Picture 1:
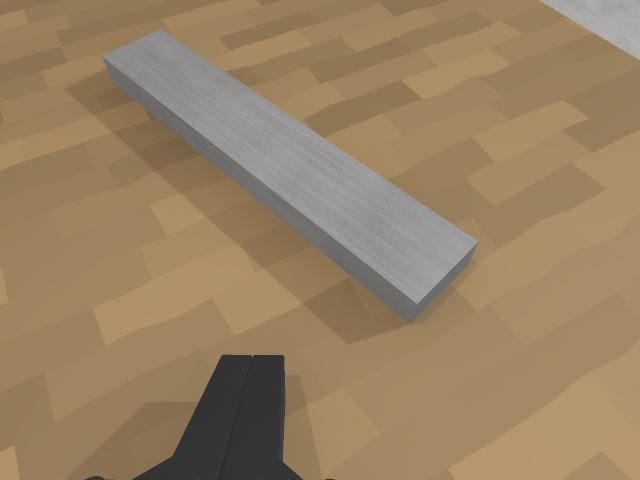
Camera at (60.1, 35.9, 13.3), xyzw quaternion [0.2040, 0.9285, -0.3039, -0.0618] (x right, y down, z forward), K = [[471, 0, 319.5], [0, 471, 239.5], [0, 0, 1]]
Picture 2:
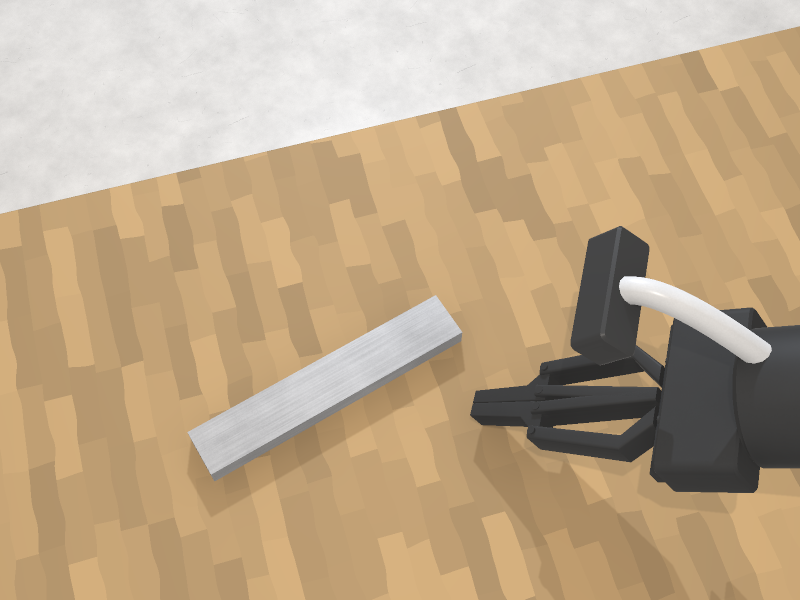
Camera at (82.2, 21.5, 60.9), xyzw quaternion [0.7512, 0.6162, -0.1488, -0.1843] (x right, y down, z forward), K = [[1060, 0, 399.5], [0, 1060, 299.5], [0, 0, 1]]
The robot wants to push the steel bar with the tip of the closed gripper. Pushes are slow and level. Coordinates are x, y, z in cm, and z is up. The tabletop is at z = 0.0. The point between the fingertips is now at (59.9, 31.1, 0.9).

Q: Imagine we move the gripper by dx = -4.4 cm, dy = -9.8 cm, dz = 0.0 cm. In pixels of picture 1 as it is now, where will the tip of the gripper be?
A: (272, 116)

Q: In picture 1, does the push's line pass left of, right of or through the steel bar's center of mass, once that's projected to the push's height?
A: Right of it

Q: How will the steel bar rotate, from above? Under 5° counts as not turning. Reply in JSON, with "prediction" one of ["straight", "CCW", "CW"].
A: {"prediction": "CCW"}
